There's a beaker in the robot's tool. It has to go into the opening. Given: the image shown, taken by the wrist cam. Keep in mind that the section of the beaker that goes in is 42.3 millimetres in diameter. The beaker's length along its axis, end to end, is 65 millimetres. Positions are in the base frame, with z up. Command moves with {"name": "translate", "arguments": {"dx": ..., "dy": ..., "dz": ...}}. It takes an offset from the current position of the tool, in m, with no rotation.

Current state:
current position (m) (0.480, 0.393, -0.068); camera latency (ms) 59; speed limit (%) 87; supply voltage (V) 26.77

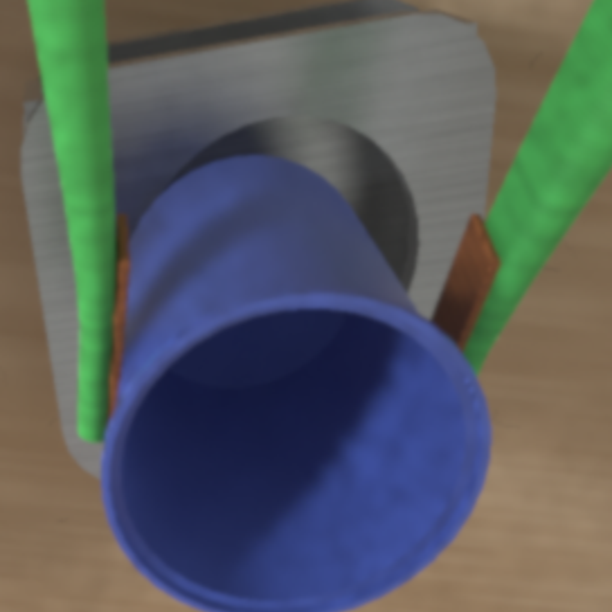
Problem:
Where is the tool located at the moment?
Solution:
(0.480, 0.393, -0.068)
